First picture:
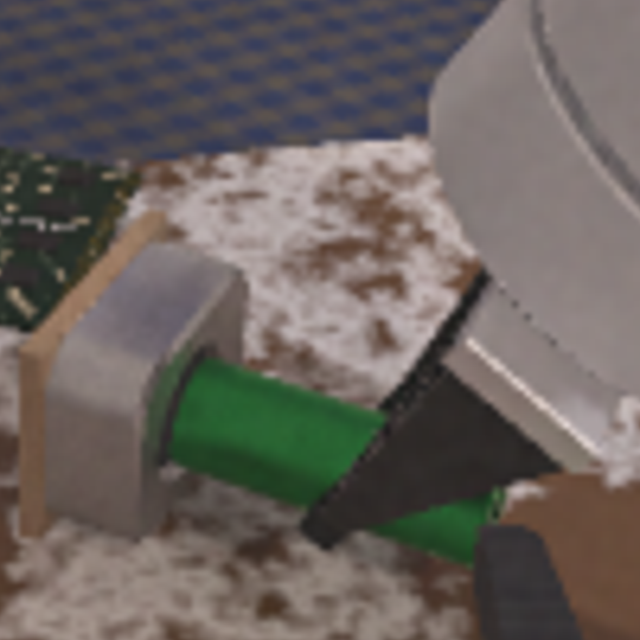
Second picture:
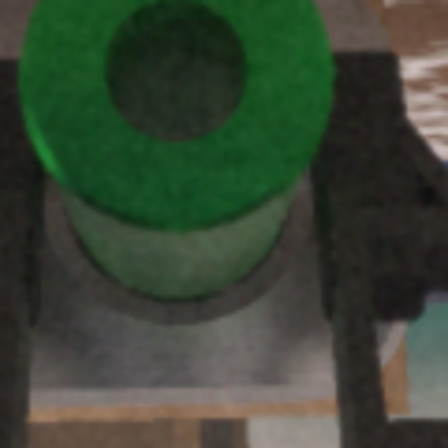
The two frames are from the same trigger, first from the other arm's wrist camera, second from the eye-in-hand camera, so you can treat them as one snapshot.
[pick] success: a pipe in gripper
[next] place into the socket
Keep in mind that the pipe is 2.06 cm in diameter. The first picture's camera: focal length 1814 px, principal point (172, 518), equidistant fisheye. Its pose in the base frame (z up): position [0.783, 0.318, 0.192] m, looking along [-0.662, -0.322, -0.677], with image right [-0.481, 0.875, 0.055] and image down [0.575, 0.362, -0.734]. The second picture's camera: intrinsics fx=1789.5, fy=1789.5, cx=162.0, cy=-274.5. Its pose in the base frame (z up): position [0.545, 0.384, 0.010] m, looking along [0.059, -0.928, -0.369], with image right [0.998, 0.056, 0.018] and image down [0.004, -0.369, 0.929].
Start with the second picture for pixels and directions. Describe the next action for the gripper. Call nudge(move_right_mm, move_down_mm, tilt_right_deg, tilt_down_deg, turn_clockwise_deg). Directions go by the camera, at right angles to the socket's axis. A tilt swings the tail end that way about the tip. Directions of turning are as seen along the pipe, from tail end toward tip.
nudge(-0.1, -0.6, 0, 0, 0)

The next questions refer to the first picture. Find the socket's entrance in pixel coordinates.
(189, 412)

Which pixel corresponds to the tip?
(195, 411)

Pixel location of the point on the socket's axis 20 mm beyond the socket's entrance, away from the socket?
(293, 447)

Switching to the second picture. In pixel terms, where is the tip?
(178, 183)

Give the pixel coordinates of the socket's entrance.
(177, 178)

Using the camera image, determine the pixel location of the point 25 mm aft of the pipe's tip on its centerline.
(177, 142)

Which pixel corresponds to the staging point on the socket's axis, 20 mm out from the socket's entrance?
(176, 146)

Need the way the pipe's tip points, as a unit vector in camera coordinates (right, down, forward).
[0.01, 0.37, 0.93]

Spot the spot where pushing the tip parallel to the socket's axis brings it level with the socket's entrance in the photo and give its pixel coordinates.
(178, 184)

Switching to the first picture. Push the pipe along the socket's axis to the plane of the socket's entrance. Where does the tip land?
(189, 410)
